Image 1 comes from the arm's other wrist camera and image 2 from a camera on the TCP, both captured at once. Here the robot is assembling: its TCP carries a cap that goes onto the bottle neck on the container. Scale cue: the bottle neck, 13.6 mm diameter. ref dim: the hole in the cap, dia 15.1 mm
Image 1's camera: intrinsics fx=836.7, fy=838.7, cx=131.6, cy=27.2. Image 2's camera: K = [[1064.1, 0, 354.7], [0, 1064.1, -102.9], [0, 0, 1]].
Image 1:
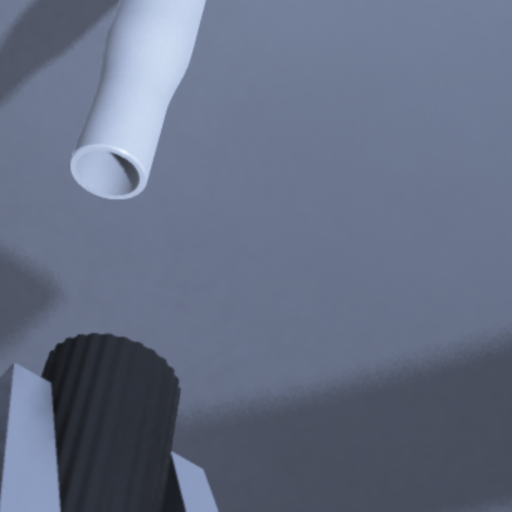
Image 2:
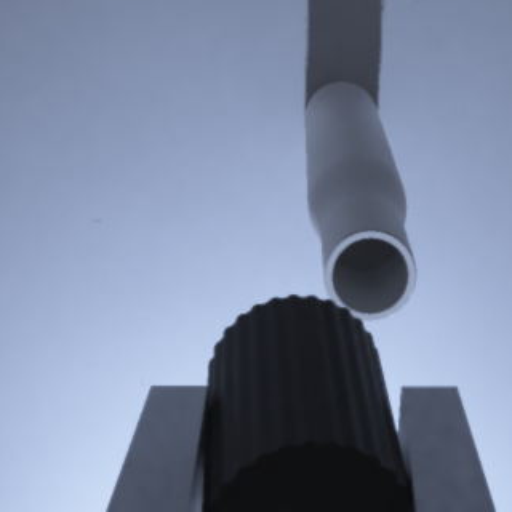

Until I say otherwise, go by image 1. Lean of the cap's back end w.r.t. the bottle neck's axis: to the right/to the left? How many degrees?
0°
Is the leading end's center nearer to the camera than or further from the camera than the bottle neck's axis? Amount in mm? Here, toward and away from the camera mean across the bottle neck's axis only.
5.3 mm further
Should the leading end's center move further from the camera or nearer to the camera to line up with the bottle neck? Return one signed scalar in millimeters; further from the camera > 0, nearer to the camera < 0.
-5.3
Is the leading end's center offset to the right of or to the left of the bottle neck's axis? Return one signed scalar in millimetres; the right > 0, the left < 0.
+9.5
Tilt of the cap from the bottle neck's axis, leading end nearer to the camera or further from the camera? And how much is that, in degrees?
8° further
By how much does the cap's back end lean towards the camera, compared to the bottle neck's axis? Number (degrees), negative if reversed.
+8
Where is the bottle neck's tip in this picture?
[107, 173]
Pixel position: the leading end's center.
[112, 380]
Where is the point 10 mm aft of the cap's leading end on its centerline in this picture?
[96, 444]
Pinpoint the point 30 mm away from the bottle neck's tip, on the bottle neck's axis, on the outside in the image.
[56, 333]
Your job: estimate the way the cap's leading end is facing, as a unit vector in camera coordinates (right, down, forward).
[0.19, -0.51, 0.84]
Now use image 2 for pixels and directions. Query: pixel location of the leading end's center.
[294, 374]
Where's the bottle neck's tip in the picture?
[370, 276]
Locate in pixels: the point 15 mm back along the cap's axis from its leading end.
[302, 463]
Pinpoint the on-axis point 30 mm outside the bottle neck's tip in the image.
[388, 372]
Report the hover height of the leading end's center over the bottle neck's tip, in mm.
31.4
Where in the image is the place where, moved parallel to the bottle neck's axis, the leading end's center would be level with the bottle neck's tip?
[294, 272]
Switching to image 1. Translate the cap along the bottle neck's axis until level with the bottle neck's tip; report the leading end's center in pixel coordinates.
[155, 208]
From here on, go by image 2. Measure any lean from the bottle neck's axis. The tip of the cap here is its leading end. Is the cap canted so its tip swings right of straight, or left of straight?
Left
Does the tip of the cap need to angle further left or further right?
Further right
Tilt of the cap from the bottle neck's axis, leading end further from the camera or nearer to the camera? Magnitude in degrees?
8° nearer
